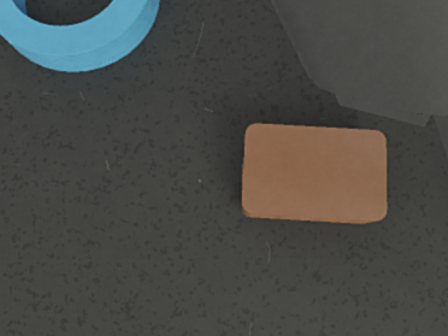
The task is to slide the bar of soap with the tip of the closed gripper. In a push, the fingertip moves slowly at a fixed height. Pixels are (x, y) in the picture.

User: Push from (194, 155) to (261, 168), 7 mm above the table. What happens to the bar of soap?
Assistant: It slides along with almost no turn.
